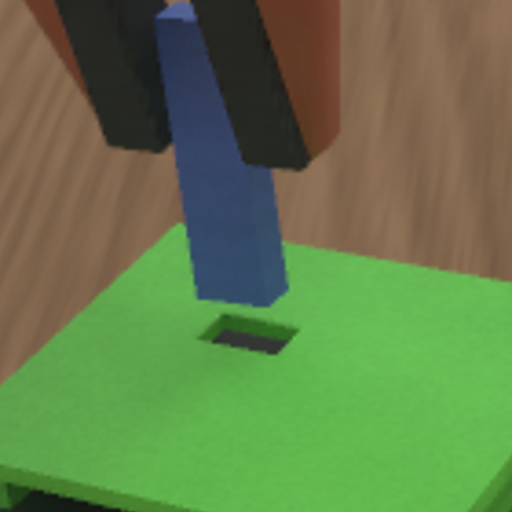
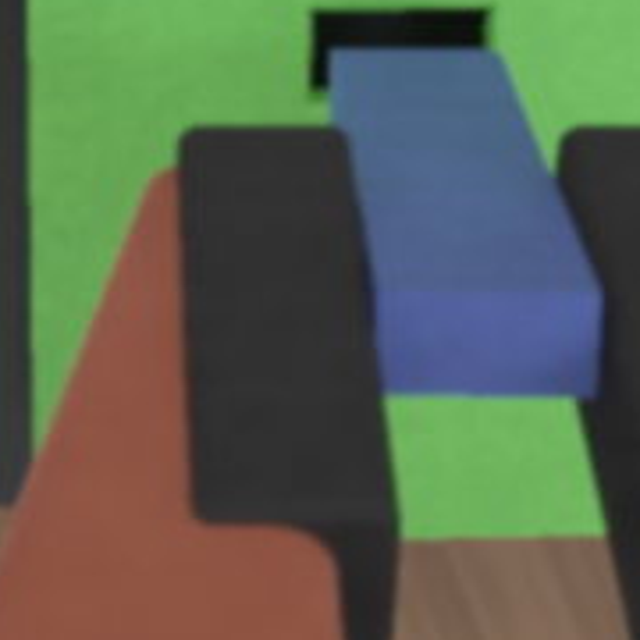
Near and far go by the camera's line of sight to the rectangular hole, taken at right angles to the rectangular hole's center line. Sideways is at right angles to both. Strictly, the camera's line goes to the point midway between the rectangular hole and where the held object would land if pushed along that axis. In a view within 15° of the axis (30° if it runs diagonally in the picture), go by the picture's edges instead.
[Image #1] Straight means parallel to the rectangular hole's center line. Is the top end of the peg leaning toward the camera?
No
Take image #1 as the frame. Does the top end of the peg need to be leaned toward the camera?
Yes
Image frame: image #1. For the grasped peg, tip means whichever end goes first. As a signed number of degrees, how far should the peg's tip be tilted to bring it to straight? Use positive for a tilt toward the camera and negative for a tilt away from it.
-6°
